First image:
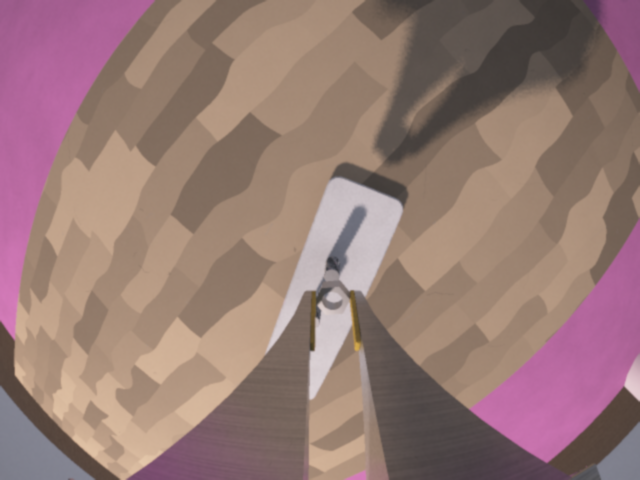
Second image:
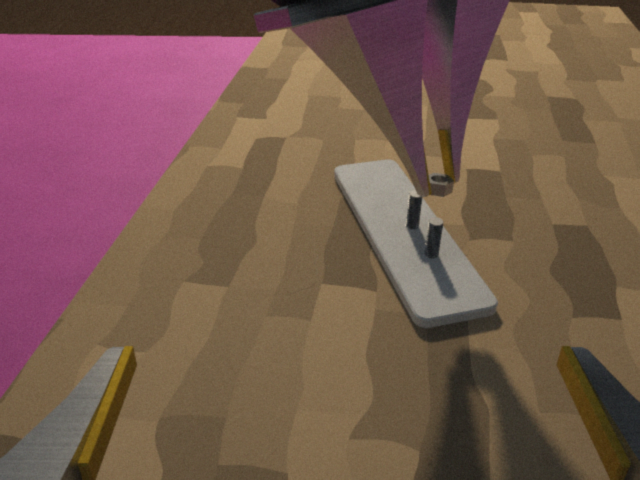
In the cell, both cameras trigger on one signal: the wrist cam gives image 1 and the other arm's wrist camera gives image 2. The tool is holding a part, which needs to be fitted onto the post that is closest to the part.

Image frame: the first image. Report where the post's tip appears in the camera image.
(331, 276)
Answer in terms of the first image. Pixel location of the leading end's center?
(333, 293)
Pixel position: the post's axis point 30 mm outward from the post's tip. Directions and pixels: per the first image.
(330, 315)
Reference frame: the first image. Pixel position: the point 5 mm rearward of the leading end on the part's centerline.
(332, 301)
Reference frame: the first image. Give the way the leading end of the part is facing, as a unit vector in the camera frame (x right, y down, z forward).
[0.13, -0.29, 0.95]
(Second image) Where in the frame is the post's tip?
(436, 221)
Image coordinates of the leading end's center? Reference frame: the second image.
(437, 190)
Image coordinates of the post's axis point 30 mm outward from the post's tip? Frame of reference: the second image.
(445, 153)
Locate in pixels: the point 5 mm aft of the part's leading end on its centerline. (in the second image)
(439, 179)
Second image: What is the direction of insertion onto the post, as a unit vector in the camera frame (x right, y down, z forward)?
[0.00, 0.80, 0.60]
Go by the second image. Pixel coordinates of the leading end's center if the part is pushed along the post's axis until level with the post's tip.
(433, 220)
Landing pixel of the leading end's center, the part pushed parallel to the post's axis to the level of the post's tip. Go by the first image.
(334, 278)
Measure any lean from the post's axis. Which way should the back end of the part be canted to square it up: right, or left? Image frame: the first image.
It should be canted right.
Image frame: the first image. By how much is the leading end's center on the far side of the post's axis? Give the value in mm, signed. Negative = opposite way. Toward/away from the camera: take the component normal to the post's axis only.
0.7
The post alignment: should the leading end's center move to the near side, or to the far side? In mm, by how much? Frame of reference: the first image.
Near side, 0.7 mm
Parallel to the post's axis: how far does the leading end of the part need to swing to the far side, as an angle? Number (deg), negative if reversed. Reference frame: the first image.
3
